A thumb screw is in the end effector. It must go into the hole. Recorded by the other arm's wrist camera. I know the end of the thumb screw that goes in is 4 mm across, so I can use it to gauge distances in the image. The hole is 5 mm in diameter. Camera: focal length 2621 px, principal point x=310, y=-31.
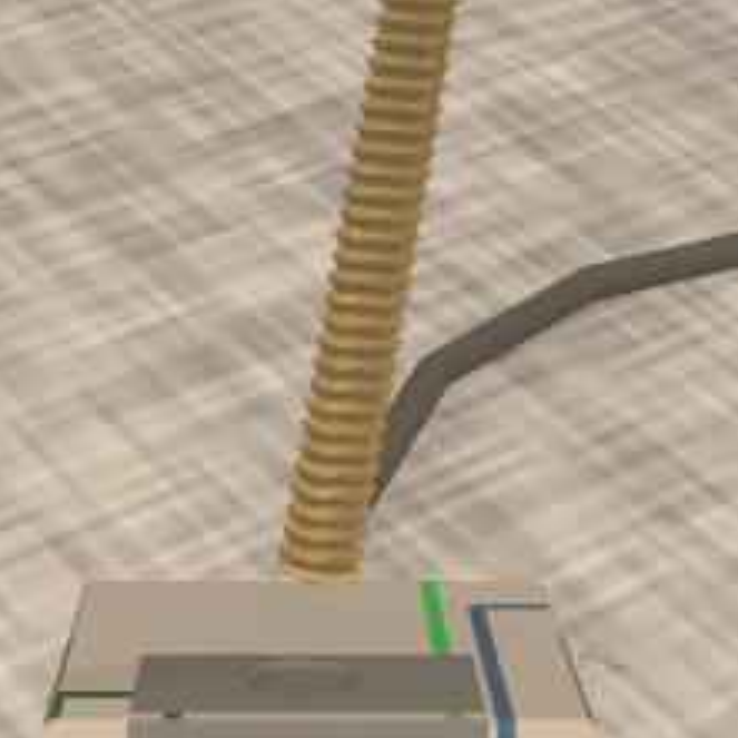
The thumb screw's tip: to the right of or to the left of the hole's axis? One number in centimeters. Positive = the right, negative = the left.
0.1
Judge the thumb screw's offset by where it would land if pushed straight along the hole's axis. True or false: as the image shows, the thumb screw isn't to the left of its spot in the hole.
True
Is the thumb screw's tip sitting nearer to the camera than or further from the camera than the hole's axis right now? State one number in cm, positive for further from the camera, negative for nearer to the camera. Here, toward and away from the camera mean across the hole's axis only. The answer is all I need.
0.4
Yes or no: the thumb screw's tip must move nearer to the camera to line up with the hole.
yes
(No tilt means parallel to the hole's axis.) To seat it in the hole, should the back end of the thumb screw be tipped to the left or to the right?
left
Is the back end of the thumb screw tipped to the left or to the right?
right
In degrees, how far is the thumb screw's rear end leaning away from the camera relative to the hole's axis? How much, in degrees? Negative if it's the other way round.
-4
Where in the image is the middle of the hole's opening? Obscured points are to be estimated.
x=303, y=677
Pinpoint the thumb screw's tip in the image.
x=317, y=571
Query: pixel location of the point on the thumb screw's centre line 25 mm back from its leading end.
x=412, y=41
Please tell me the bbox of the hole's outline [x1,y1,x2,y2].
[248, 661, 358, 694]
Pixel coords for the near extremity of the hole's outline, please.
x=303, y=694
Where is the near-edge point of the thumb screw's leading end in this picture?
x=317, y=585
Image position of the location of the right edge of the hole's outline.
x=358, y=677
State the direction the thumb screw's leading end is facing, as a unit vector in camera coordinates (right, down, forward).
[-0.17, 0.98, 0.10]
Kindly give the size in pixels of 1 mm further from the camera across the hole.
6.7
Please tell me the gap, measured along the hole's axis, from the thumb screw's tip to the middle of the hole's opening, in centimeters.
0.4 cm
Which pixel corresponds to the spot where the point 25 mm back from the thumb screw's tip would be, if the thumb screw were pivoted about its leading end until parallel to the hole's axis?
x=319, y=29
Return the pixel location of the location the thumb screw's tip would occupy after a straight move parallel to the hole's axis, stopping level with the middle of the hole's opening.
x=317, y=654
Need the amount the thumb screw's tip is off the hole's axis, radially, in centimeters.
0.4 cm
